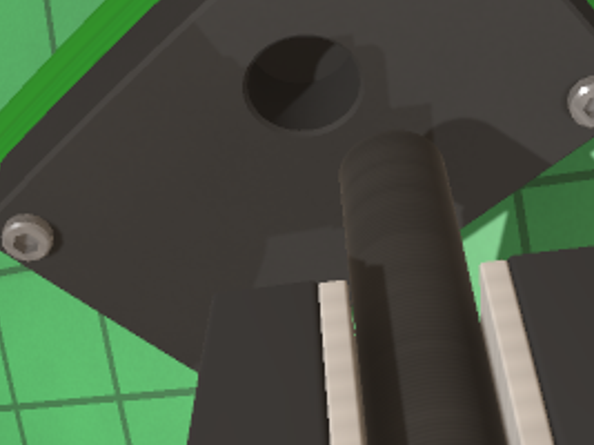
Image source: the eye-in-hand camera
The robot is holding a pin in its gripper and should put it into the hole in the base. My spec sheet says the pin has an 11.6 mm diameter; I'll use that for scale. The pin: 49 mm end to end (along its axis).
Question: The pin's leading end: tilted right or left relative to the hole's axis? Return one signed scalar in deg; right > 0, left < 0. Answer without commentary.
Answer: 0

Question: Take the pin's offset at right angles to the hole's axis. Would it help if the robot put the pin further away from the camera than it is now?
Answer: No

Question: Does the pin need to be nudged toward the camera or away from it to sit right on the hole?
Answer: Toward it

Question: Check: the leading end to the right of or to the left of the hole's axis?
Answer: right

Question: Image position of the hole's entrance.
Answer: [304, 87]

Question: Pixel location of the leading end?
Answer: [392, 173]

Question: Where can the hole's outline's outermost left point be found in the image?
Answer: [248, 94]

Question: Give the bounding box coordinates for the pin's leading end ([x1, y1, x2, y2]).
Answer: [339, 130, 444, 213]

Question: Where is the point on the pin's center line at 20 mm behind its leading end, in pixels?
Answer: [413, 300]

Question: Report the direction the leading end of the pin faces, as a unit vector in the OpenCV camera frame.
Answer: [-0.11, -0.74, 0.66]

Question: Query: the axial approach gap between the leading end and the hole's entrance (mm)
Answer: 13

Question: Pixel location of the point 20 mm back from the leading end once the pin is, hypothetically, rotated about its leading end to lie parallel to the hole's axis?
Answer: [413, 300]

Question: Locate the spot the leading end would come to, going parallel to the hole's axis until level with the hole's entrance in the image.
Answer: [381, 108]

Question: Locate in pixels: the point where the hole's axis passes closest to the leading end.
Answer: [308, 151]
